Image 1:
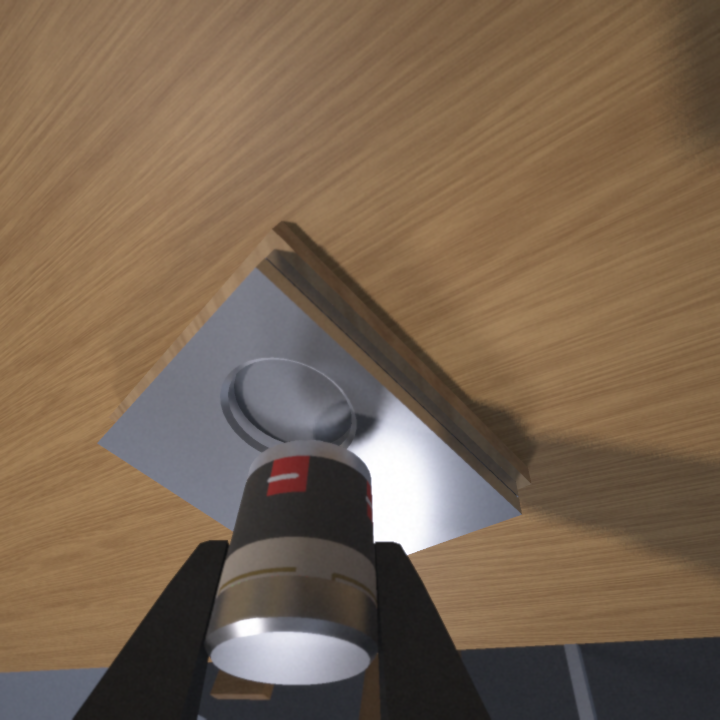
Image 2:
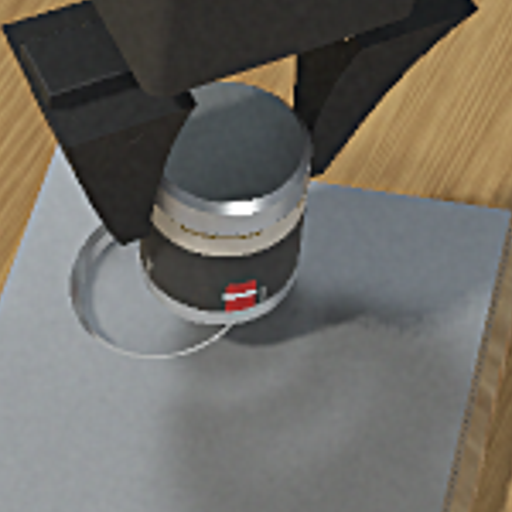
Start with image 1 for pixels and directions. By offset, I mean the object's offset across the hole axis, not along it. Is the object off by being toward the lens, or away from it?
Away from the lens, 8 mm.
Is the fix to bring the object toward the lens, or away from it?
Toward the lens, 8 mm.
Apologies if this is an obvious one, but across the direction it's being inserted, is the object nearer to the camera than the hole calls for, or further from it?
further
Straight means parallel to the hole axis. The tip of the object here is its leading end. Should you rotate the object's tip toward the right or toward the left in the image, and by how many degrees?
Toward the right, 10°
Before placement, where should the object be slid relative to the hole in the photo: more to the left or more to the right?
It should be slid more to the left.
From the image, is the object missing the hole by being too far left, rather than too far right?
No
